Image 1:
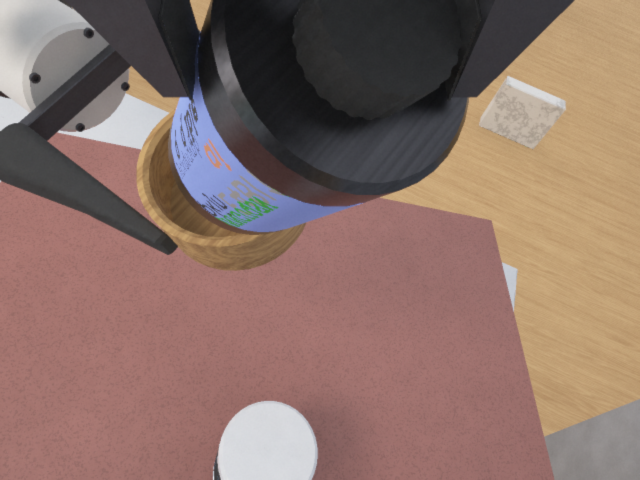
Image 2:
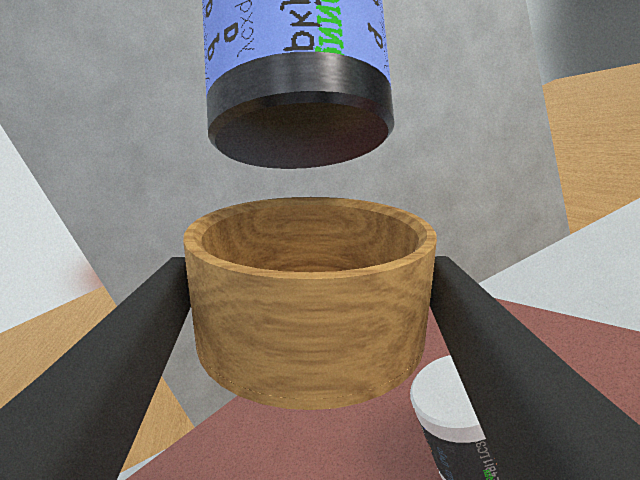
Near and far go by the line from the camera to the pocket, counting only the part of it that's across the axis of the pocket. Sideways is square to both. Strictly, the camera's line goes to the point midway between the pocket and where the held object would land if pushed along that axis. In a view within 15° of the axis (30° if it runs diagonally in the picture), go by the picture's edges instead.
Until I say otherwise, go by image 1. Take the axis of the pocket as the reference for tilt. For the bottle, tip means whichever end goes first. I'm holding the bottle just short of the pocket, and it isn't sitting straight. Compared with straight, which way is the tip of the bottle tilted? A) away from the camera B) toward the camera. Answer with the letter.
A

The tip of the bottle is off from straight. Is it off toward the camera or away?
away

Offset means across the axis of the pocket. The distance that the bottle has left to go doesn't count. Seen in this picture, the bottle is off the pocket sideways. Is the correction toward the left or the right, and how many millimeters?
Toward the left, 11 mm

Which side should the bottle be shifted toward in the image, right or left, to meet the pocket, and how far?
Left, 11 mm

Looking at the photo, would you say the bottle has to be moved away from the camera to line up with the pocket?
Yes

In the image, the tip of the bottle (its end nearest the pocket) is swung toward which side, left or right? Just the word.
left

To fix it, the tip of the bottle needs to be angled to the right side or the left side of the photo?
It needs to be angled to the right side.
